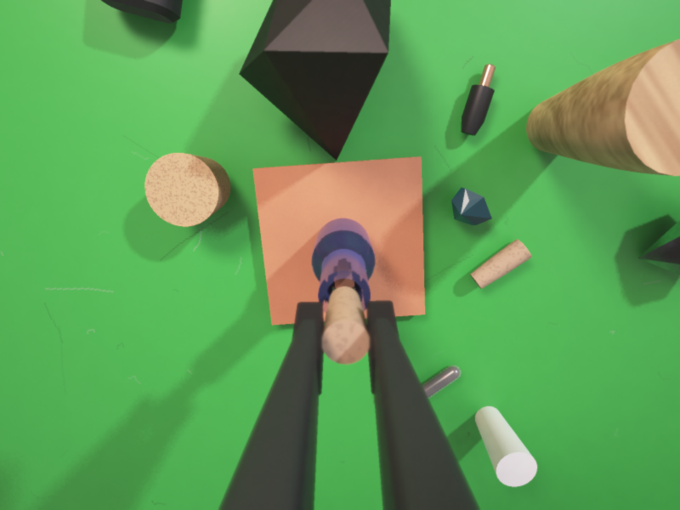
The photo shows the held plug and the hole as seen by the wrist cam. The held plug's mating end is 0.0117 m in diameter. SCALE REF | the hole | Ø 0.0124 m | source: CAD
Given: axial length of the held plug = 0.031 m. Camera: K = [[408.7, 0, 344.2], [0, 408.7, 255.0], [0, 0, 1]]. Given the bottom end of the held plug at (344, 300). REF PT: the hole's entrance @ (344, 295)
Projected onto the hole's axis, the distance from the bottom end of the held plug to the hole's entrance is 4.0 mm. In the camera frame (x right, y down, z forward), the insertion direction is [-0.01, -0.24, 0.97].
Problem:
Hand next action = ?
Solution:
It's lined up and straight, so push it straight in.
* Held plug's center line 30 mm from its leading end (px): (345, 341)
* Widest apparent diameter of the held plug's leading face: 30 px
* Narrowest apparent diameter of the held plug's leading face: 28 px
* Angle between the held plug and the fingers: 16 degrees
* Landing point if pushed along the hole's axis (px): (344, 296)
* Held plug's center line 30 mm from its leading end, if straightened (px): (345, 341)
